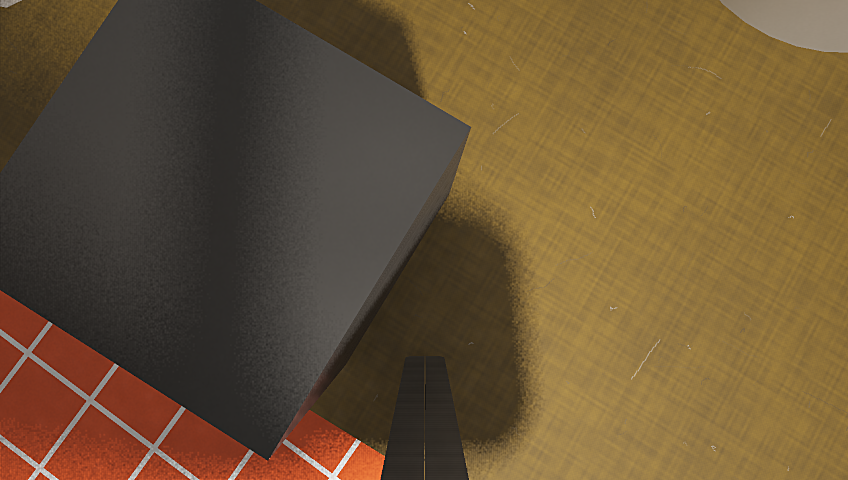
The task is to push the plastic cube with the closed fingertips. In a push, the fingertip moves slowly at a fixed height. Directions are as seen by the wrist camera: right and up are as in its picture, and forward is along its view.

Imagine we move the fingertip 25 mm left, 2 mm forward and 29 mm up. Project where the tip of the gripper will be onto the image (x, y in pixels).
(343, 262)

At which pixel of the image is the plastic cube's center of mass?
(278, 214)

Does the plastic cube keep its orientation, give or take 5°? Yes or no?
Yes
